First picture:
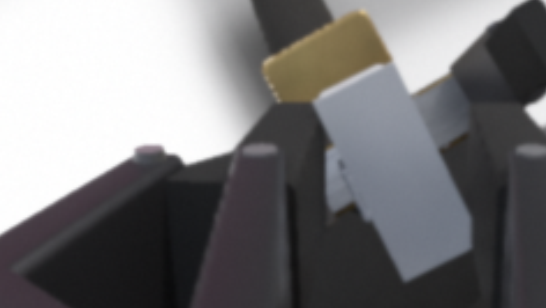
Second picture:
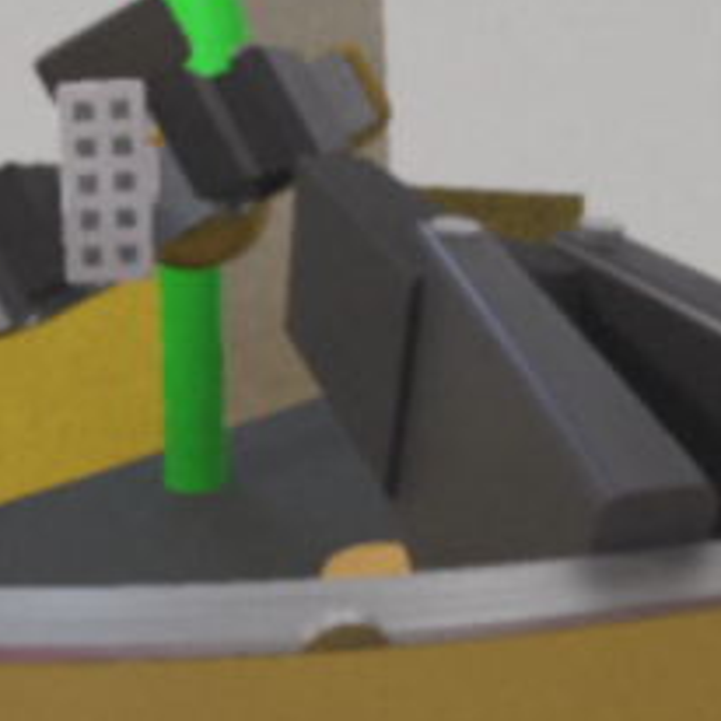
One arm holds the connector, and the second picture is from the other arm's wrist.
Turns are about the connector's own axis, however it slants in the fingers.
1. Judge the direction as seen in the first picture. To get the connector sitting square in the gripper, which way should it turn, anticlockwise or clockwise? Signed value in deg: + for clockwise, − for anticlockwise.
26
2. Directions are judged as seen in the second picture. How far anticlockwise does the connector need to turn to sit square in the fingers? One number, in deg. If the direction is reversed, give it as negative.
26
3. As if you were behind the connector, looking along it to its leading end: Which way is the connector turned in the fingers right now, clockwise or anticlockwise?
anticlockwise
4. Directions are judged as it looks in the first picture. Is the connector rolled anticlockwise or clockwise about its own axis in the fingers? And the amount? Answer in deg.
anticlockwise, 26°
